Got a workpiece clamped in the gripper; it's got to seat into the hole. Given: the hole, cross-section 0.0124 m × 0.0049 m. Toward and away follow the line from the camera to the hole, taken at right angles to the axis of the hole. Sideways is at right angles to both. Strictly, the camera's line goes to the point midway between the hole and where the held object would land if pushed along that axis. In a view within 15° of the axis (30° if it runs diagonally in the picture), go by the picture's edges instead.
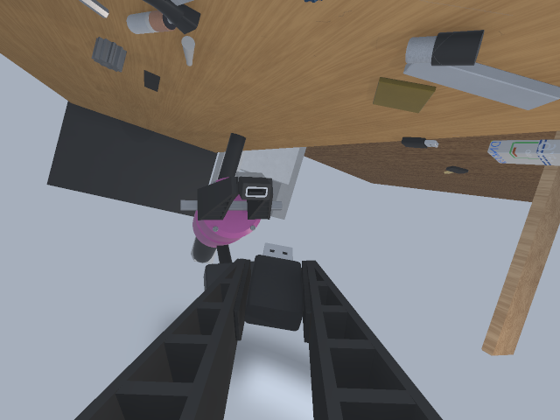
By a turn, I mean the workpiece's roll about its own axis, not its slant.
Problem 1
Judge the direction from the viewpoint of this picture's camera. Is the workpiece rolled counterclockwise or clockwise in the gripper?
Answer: Clockwise
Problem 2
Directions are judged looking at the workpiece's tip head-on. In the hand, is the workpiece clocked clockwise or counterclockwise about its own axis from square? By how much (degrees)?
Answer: 11° counterclockwise
